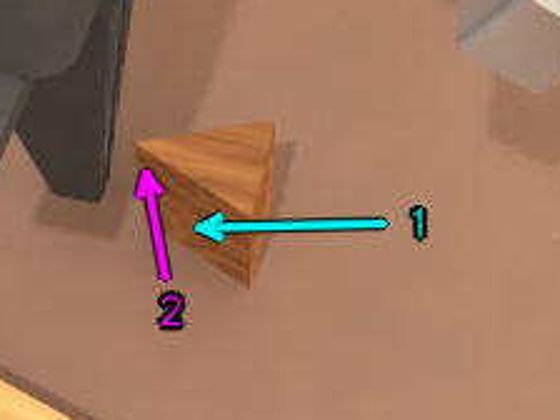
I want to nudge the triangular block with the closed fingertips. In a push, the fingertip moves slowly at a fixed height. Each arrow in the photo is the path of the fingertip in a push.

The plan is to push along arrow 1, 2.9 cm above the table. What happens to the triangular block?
It slides, and turns clockwise by about 55° (seen from above).
